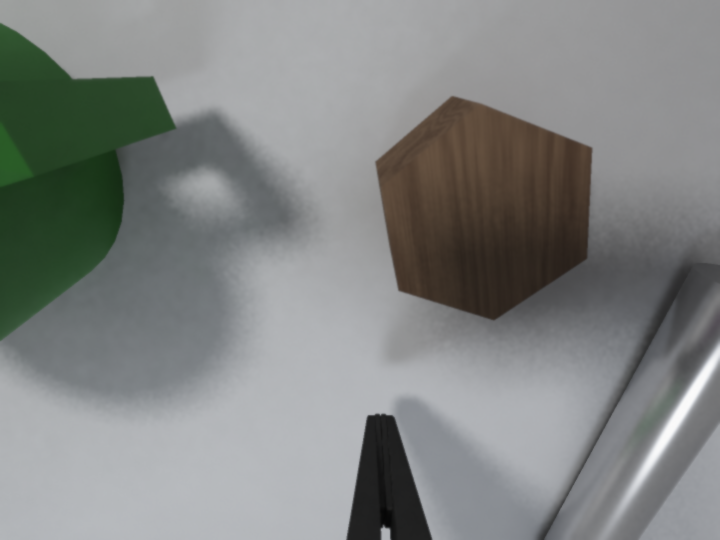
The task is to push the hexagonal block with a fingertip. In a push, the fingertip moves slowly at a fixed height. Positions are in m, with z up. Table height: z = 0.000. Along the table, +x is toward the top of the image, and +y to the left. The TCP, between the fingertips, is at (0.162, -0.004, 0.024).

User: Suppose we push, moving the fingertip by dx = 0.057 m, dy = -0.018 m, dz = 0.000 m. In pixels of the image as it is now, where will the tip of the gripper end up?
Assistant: (451, 265)

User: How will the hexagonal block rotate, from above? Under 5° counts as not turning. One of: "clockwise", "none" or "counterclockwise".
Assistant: none

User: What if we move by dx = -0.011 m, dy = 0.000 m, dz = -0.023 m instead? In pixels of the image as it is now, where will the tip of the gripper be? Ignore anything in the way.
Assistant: (375, 400)
